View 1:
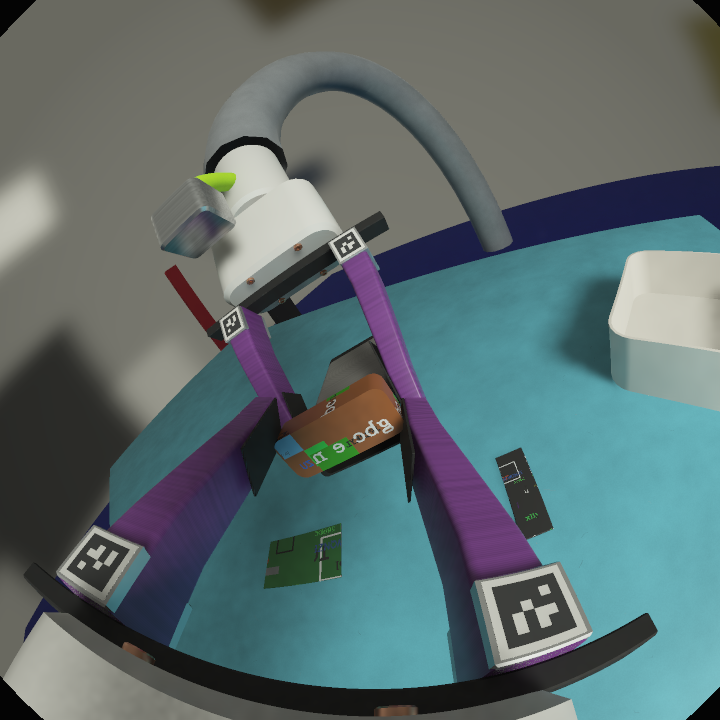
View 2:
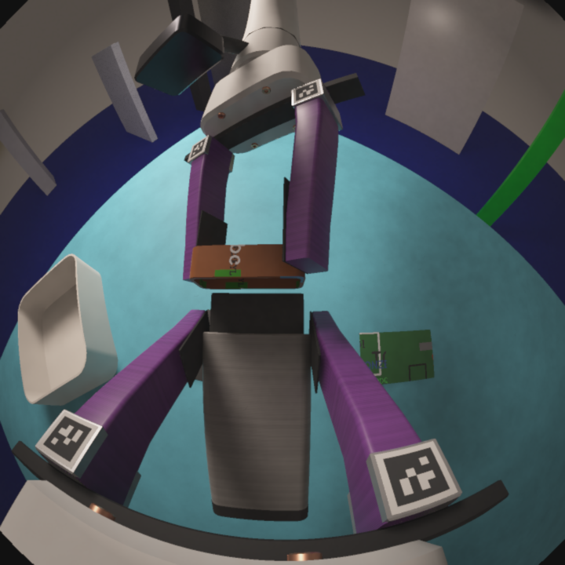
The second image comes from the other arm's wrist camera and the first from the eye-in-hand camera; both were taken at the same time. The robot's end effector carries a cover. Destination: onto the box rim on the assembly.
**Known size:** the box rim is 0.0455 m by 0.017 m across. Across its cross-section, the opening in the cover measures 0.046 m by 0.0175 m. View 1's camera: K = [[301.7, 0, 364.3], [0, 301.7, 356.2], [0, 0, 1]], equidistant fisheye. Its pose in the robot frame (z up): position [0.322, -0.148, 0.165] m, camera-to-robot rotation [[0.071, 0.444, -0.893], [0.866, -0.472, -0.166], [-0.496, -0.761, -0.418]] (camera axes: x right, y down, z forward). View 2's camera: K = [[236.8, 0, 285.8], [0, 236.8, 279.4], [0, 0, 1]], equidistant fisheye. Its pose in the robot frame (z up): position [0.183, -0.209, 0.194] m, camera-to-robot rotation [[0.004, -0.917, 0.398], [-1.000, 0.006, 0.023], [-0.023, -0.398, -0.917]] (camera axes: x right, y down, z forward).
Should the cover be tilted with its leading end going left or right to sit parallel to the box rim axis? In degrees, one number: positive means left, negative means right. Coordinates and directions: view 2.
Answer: 0
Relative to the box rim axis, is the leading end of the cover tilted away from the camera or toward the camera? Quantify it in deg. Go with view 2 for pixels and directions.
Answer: Toward, 1°
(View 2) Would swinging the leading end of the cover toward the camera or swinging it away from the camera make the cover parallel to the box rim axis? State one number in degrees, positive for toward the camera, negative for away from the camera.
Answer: -1
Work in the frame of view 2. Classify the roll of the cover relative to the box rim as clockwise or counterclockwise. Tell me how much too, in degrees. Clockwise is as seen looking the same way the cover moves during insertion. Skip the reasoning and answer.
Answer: Counterclockwise, 1°
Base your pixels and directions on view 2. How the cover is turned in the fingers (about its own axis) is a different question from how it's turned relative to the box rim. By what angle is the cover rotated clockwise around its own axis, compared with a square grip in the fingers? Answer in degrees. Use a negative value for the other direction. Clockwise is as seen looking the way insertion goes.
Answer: -31
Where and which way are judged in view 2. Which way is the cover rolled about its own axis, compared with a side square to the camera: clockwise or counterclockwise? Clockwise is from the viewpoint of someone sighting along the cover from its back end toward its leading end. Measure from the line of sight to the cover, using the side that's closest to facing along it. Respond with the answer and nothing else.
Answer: Clockwise
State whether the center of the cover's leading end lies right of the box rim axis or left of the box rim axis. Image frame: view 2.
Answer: Left
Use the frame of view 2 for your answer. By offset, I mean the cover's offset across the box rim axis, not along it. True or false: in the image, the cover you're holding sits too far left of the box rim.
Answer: True
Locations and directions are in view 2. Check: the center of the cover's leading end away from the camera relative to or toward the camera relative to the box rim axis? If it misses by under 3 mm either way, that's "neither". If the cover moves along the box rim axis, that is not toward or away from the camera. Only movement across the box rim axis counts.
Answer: Toward
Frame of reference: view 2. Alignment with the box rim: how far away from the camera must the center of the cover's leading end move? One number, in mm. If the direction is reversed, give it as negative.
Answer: 17
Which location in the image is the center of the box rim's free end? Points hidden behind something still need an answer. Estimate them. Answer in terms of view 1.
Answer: [355, 447]
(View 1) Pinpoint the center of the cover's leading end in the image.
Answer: [339, 418]
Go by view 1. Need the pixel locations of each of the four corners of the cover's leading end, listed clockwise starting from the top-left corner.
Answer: [278, 426], [377, 368], [404, 409], [307, 459]
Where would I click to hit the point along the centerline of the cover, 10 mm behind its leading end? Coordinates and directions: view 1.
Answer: [337, 432]
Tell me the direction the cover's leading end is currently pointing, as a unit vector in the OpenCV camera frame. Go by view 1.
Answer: [-0.01, -0.33, 0.94]
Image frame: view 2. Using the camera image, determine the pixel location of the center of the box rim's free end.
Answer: [258, 296]
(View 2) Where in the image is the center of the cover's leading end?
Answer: [247, 283]
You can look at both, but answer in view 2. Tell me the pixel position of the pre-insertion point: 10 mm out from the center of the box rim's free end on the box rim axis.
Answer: [258, 277]
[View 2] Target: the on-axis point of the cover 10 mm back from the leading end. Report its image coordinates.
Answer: [248, 262]
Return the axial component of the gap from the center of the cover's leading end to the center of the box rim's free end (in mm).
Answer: 2 mm
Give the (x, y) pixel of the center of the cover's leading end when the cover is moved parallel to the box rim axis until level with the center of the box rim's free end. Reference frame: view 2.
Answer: [247, 289]
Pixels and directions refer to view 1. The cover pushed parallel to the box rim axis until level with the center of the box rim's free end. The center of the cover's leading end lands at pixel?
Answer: [339, 416]
